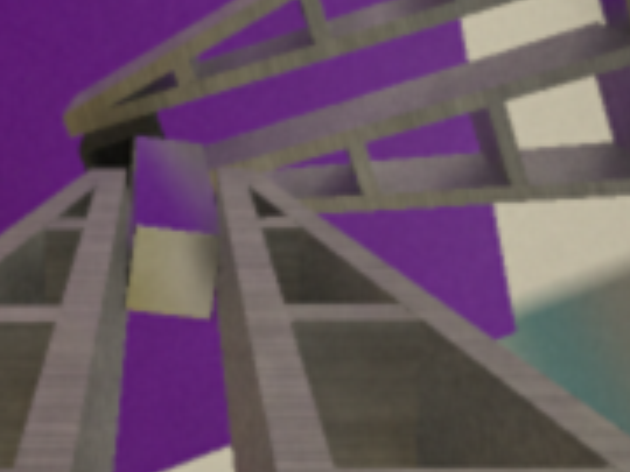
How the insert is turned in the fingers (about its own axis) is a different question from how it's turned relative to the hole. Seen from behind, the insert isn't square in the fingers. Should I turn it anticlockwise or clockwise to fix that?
anticlockwise

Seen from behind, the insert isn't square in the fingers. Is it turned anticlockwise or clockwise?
clockwise

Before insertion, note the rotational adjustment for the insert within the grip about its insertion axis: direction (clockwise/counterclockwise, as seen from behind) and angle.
Counterclockwise, 8°

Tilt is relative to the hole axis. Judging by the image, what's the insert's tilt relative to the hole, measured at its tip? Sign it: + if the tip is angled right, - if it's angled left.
-2°

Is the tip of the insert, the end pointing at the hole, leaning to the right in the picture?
No

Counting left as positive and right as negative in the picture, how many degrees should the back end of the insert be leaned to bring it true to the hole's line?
2°

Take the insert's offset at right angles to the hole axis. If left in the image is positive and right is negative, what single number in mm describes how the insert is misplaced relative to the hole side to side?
-7 mm

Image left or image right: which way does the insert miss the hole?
Image right

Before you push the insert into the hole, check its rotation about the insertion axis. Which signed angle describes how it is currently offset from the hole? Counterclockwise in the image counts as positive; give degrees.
-26°

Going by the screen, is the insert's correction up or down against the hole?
The correction is down on the screen.

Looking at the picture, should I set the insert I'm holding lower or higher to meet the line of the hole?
lower

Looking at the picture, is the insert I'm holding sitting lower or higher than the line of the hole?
higher
